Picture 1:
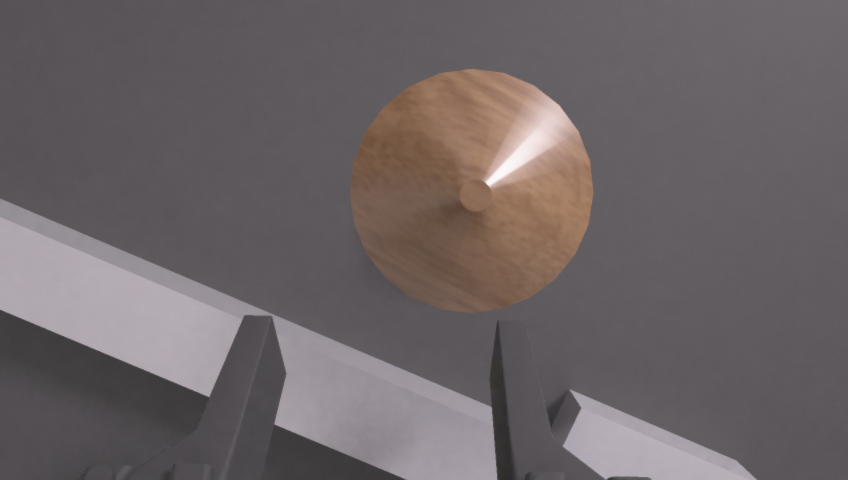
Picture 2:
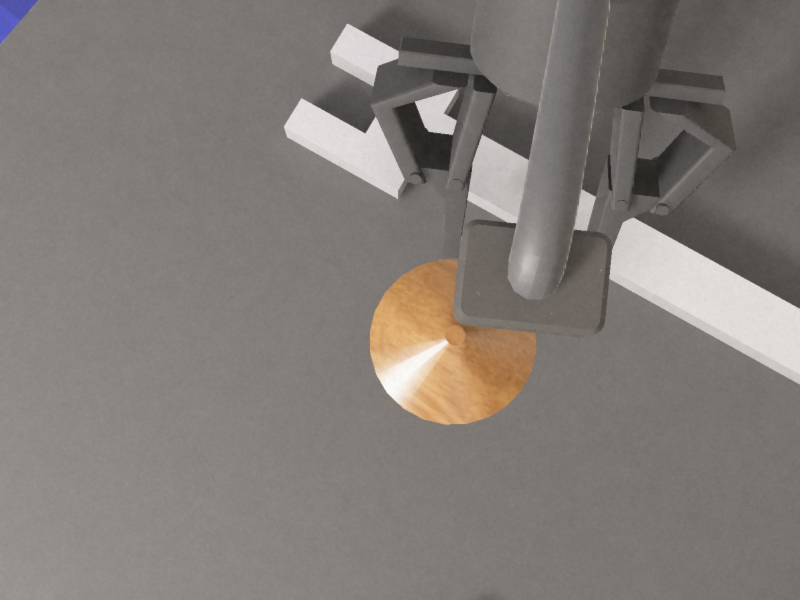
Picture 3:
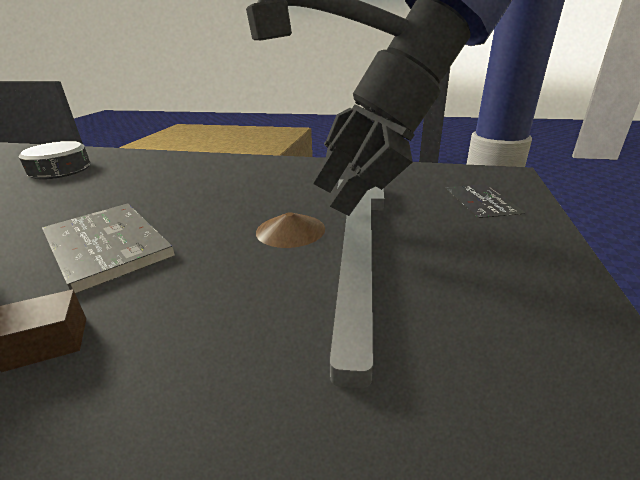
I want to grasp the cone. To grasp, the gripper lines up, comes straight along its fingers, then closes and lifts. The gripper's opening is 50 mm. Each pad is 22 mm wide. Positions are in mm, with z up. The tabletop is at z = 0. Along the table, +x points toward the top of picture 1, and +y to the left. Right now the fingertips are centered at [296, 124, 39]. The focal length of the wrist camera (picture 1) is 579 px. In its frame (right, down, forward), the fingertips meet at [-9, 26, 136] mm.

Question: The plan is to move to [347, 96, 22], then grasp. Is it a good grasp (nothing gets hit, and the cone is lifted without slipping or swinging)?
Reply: No

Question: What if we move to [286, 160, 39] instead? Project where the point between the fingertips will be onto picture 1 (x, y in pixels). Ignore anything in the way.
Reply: [232, 389]
